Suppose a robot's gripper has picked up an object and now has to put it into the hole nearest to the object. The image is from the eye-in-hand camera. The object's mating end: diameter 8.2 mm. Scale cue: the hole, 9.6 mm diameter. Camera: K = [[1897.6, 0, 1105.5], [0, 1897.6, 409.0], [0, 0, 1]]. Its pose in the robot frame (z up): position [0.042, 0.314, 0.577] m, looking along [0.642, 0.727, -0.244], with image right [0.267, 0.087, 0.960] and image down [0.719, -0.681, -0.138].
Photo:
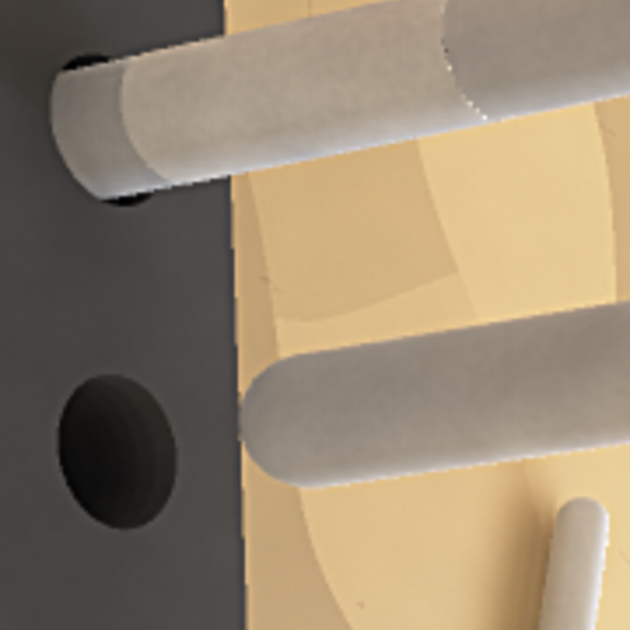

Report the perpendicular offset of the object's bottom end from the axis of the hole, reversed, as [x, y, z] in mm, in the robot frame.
[-0.7, -0.9, 0.0]
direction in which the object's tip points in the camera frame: [-0.96, 0.13, 0.25]
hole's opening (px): (119, 451)
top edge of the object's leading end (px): (251, 398)
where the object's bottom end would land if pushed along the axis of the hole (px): (133, 448)
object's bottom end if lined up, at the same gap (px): (244, 431)
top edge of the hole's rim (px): (104, 374)
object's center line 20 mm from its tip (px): (549, 384)
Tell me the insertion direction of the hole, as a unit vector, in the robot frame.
[0.00, 0.00, -1.00]
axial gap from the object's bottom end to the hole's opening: 9.0 mm
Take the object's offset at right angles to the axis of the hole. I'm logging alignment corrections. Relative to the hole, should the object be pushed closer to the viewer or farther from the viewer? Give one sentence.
It should be pushed closer to the viewer.
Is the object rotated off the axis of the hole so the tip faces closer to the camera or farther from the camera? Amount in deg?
0°
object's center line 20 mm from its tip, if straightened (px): (549, 382)
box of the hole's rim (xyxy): [58, 374, 176, 529]
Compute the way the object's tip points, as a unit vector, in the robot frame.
[0.00, 0.01, -1.00]
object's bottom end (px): (256, 429)
